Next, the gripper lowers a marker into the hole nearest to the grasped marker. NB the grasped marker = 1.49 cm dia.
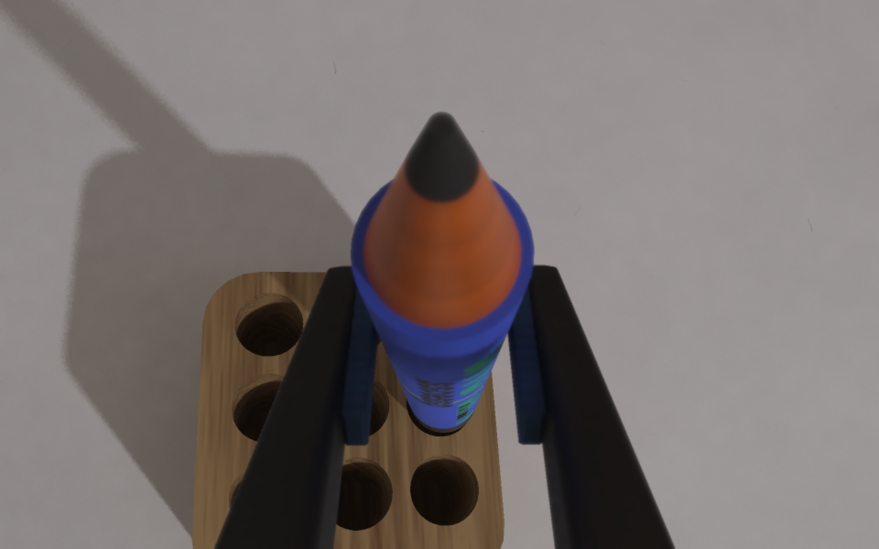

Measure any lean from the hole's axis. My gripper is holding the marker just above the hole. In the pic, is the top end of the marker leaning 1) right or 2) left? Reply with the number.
2
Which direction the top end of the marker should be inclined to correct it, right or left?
It should be inclined to the right.
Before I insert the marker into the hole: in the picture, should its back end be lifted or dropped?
Lifted
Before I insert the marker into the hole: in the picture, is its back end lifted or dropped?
Dropped
